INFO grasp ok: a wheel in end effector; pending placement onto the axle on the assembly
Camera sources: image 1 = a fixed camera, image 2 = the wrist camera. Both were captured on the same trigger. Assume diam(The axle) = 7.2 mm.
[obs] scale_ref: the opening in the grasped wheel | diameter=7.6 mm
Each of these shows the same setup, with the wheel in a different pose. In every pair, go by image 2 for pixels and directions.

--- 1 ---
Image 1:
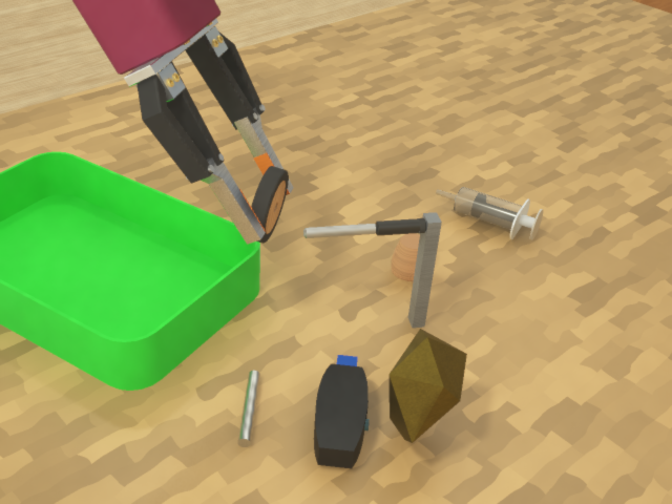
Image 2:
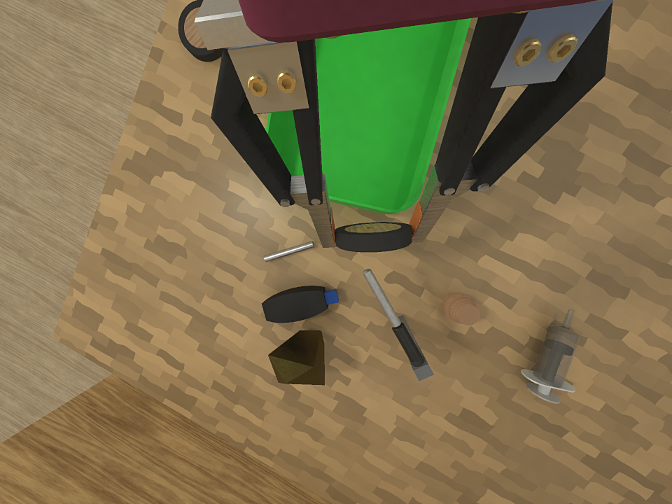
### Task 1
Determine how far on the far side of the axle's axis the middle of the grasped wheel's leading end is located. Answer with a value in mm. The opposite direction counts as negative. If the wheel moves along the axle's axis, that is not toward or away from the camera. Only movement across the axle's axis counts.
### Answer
-13
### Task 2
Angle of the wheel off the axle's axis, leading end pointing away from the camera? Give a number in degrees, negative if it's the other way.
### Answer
9

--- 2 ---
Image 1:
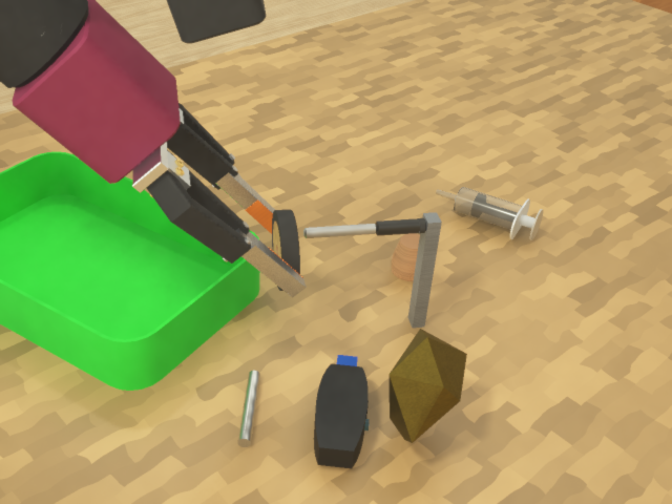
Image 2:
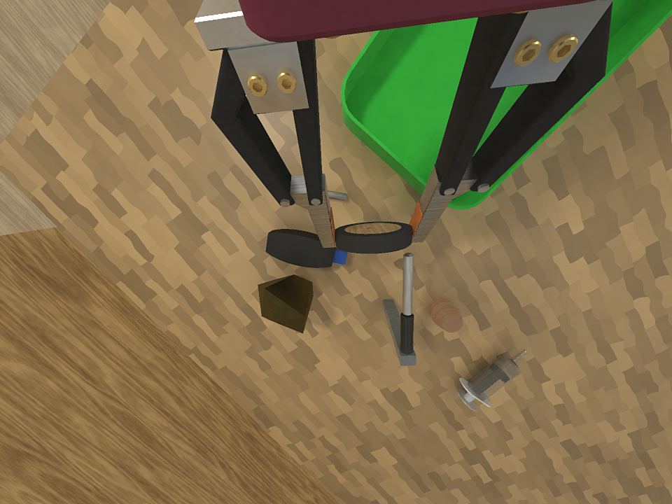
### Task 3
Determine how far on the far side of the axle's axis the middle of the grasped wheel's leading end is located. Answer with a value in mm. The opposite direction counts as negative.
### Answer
-11
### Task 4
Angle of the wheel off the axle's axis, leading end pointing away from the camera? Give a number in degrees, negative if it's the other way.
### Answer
0

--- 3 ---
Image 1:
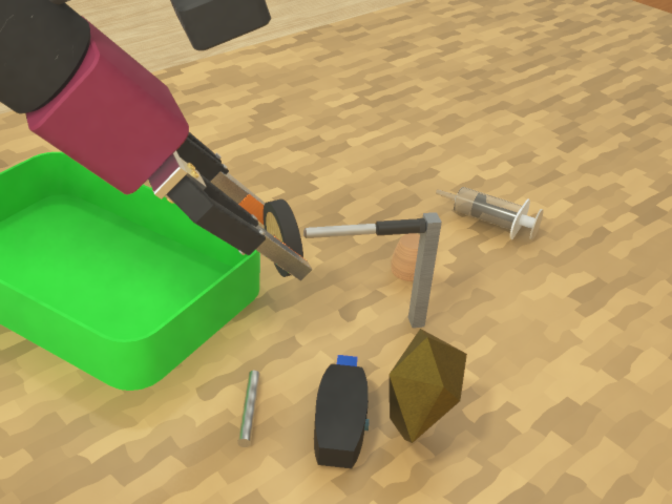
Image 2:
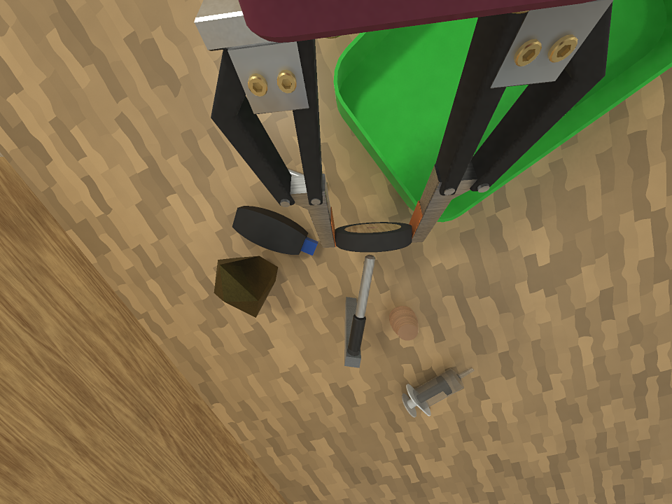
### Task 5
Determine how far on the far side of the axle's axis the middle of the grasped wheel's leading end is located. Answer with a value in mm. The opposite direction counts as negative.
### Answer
2
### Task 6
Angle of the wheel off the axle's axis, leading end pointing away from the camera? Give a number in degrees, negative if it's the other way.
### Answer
-2
